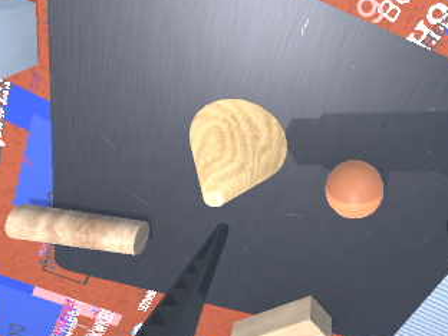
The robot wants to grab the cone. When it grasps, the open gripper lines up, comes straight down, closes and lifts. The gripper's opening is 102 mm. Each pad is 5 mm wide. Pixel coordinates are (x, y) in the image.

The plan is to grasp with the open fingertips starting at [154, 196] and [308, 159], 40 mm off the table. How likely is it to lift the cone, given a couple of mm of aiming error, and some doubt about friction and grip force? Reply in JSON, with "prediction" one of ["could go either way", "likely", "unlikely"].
{"prediction": "could go either way"}
